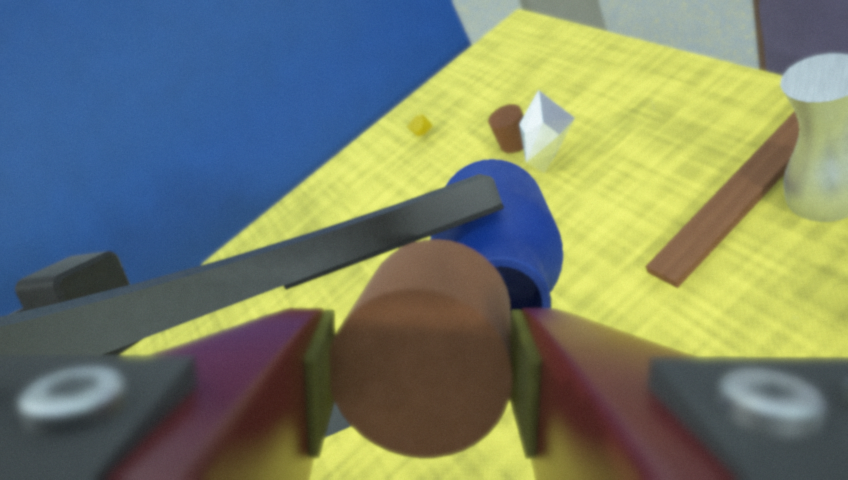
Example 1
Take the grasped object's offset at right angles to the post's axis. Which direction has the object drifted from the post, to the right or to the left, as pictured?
It has drifted to the left.

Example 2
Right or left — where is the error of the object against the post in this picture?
Left

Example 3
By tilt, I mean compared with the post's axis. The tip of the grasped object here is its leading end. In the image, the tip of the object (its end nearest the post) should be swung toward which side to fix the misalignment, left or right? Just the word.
left

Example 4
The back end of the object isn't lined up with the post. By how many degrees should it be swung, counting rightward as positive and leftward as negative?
+2°

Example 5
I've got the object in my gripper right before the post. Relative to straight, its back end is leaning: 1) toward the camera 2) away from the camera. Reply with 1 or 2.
1

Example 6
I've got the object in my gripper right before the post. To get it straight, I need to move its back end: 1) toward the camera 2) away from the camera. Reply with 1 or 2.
2

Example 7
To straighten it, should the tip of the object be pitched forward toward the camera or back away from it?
The tip should be pitched forward toward the camera.
